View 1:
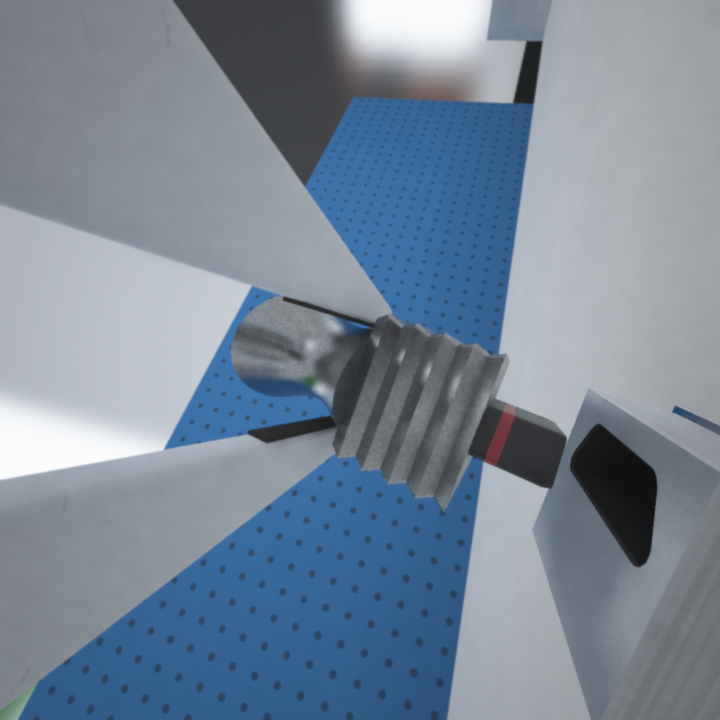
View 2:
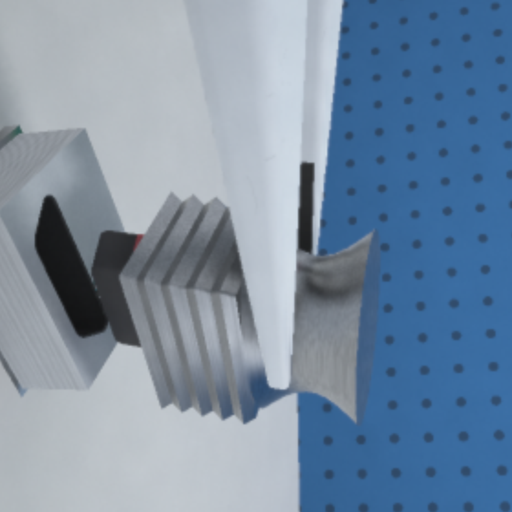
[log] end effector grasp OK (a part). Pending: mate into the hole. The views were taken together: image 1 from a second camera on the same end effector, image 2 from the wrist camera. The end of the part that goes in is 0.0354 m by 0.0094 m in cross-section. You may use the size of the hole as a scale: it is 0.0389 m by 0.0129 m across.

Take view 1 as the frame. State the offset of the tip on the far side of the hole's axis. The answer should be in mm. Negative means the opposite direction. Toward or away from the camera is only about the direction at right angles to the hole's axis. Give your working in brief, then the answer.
View 1: tip at (552, 448), hole at (608, 475)
View 2: tip at (111, 296), hole at (70, 277)
Let g be the gap along the axis, d the offset away from view 1's camera, and s the offset downward in view 1
s ≈ -1.6 mm
In view 1 it looks 10.5 mm out along the axis: 0.92 g + 0.39 d = 10.5
In view 2 it looks 4.9 mm across the axis (down is positive): 0.64 d - 0.77 s = 4.9
Solving: g = 9.0 mm, d = 5.7 mm
So: +5.7
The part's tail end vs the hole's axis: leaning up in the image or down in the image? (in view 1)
up
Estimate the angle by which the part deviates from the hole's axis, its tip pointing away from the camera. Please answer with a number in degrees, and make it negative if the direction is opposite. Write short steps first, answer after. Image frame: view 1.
If it were straight, the part would be seen about 74° from end-on
It's seen about 82° from end-on
Its tail end leans 82 - 74 = 8° away from the camera, so its tip points toward the camera
So: -8
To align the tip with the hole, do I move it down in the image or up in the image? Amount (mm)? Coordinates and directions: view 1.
down, 1.6 mm
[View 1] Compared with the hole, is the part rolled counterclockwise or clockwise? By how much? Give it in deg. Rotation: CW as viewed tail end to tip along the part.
counterclockwise, 7°
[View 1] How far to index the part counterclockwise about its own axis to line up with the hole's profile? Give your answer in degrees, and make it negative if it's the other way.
-7
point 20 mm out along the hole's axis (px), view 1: (501, 439)
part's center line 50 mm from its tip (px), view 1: (348, 365)
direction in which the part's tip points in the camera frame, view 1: [0.87, 0.35, -0.36]
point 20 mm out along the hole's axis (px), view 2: (144, 275)
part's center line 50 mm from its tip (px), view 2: (310, 327)
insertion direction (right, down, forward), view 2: [-0.96, 0.00, 0.29]
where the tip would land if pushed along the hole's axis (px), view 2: (79, 296)
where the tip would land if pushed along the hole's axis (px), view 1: (597, 463)
